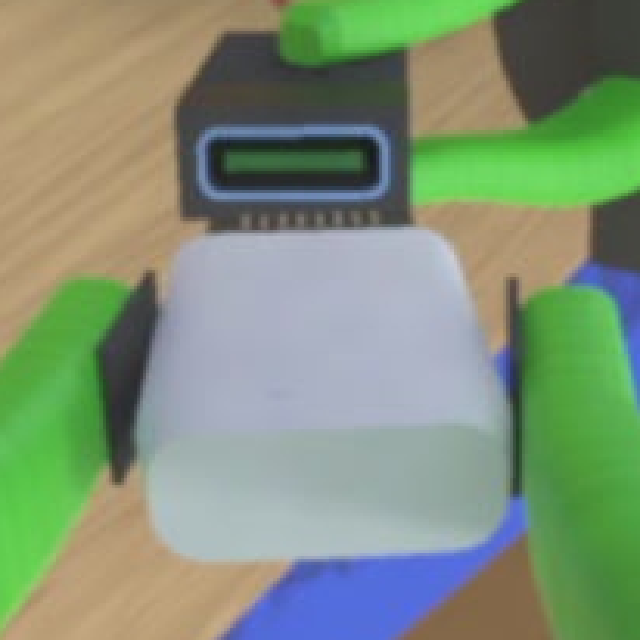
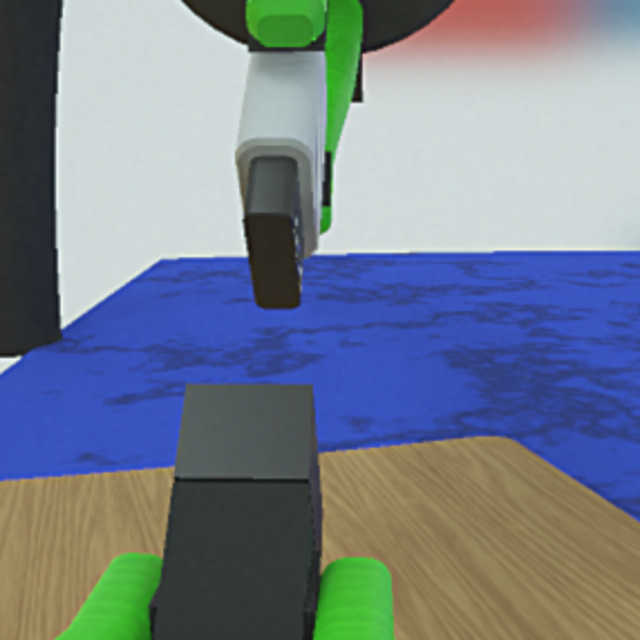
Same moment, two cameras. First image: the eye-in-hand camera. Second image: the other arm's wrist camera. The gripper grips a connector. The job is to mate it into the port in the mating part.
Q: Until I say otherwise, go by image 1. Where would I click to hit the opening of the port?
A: [293, 163]
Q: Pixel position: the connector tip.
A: [311, 244]
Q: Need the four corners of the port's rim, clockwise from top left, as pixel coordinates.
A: [203, 135], [381, 133], [383, 191], [206, 193]
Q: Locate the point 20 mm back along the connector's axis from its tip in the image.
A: [316, 328]
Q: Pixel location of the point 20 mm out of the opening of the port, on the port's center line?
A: [278, 222]
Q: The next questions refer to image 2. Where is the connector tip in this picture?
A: [272, 265]
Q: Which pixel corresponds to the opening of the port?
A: [260, 453]
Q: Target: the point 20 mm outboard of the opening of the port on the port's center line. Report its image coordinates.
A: [271, 321]
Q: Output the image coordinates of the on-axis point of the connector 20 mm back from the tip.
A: [283, 157]
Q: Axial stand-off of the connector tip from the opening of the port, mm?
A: 26.5 mm
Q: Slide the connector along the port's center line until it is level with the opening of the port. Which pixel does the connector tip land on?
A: [257, 435]
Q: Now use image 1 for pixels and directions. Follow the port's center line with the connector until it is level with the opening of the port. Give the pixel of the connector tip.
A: [325, 163]
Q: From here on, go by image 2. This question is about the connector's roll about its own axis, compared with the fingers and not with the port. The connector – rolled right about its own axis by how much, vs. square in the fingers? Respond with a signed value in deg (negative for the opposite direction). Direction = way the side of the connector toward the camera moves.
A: 0
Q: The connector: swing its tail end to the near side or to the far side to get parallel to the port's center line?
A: far side
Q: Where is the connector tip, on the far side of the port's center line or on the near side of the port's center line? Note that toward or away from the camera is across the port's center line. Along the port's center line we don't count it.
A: near side
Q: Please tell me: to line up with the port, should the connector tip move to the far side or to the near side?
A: far side
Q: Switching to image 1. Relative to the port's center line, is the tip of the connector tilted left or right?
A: left
